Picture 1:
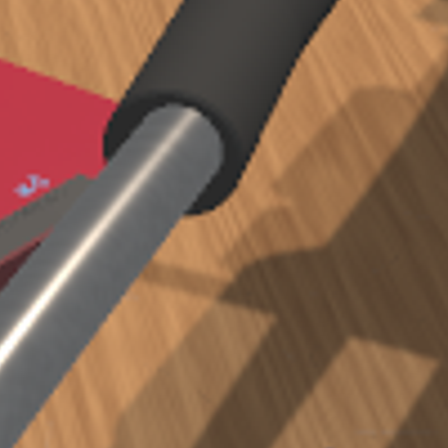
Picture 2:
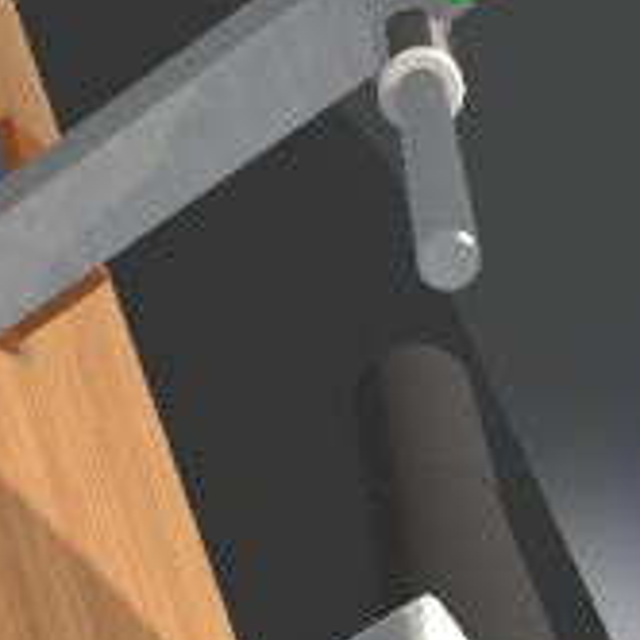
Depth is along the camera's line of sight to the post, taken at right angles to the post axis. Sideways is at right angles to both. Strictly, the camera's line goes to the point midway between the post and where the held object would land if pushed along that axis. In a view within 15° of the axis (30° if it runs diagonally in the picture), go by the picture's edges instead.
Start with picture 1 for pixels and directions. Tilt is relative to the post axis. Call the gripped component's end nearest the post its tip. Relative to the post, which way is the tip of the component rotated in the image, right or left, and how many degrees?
Right, 5.2 degrees
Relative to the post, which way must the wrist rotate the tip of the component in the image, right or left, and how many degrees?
Left, 5.2 degrees
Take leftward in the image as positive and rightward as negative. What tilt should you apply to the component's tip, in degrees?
5.2°
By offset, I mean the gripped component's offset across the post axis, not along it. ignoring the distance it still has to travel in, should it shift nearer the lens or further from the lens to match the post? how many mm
nearer the lens, 8.7 mm
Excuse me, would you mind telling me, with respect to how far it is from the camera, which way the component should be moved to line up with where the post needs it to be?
Nearer the camera
